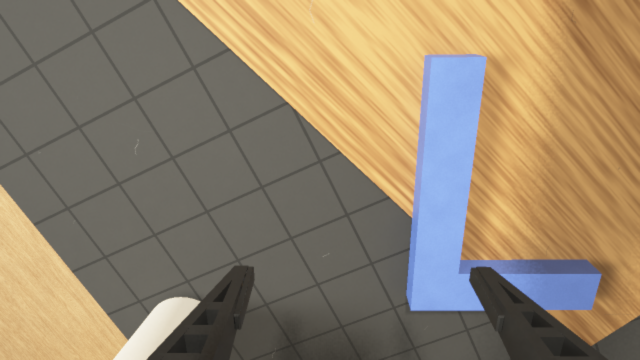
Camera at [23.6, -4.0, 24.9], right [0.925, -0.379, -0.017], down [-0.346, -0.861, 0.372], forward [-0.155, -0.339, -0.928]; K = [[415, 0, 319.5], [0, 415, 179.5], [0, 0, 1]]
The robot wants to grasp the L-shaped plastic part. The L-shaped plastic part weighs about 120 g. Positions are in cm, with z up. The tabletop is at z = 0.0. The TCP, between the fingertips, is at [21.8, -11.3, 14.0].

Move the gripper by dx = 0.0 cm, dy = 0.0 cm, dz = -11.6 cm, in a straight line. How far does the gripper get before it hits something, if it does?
All the way

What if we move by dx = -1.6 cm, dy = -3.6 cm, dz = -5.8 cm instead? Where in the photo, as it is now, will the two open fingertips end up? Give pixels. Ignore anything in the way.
[275, 272] and [416, 273]
